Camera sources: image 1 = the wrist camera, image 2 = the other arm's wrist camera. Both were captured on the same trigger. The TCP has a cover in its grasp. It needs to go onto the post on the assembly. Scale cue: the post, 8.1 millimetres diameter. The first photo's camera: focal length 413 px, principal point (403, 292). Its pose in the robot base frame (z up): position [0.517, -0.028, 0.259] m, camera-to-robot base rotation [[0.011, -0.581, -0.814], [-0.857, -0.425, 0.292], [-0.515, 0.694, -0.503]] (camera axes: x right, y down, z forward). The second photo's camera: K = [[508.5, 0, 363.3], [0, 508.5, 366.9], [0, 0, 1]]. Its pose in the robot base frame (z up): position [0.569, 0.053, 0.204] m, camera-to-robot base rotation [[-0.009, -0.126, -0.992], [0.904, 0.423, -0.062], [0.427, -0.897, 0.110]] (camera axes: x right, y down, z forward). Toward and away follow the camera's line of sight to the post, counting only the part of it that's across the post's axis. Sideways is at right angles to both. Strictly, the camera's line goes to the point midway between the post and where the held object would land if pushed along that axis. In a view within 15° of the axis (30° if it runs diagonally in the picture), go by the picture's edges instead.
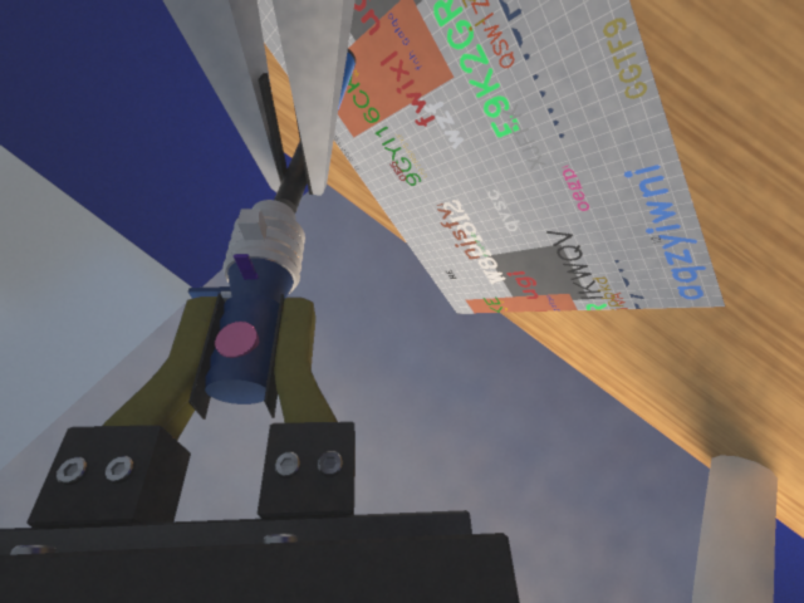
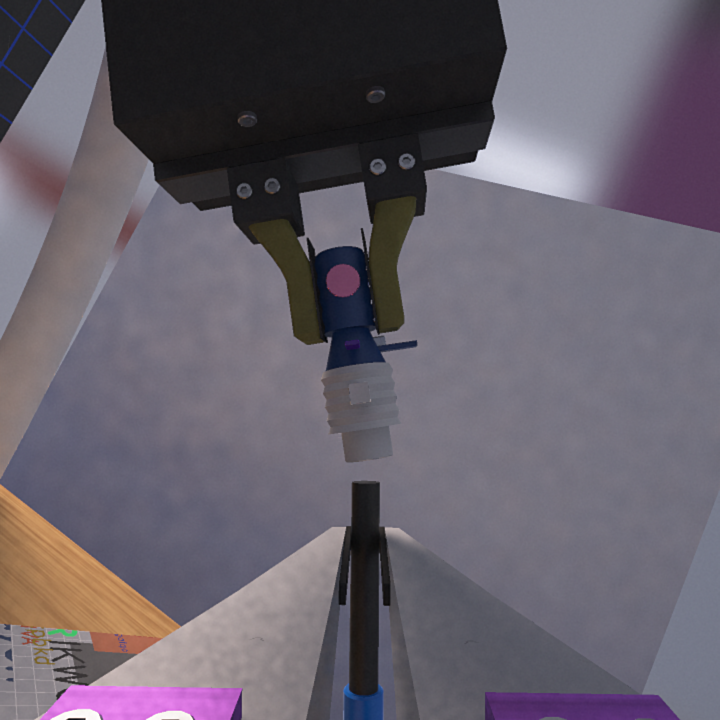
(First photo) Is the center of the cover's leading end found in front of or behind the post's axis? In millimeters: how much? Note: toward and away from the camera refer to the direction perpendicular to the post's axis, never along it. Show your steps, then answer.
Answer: The first photo: leading end at (274, 215), post at (284, 207)
The second photo: leading end at (369, 458), post at (365, 482)
Let g be the gap along the axis, d the offset away from the first photo's camera, and s the offset to the right in the first photo
s ≈ -2.0 mm
In the first photo it looks 3.8 mm out along the axis: 0.74 g + 0.67 d + 0.01 s = 3.8
In the second photo it looks 6.5 mm out along the axis: 1.0 g + 0.09 d + 0.05 s = 6.5
Solving: g = 6.8 mm, d = -1.8 mm
=> In front, 1.8 mm
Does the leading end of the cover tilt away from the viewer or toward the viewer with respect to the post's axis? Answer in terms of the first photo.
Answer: Away
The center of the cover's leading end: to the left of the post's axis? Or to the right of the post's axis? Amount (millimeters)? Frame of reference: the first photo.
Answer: Left, 2.0 mm
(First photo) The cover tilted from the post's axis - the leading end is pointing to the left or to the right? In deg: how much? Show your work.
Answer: Leading end at (274, 215)
50 mm back along its center line: (246, 354)
If it were straight, that would be at (215, 355)
The difference has a component of 27.9 px to the right
At about 4.24 px/mm, that's 27.9 / 4.24 = 6.6 mm
Its back end leans asin(6.6 / 50) = 8° that way, so its leading end points to the left
=> Left, 8 degrees
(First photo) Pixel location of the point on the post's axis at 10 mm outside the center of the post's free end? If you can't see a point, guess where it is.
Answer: (275, 228)
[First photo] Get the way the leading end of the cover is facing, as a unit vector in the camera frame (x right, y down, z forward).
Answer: [-0.05, -0.80, 0.60]
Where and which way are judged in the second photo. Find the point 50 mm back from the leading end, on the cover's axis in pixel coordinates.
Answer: (344, 287)
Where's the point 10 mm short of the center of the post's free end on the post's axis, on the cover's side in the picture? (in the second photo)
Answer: (366, 446)
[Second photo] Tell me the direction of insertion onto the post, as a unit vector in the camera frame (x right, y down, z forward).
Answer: [-0.01, 0.99, -0.12]
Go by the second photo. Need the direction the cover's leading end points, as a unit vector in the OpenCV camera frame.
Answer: [0.15, 0.98, -0.11]
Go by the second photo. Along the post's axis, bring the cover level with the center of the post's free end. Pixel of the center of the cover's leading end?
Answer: (369, 483)
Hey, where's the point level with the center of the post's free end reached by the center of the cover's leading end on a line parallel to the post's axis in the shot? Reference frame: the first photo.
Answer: (280, 201)
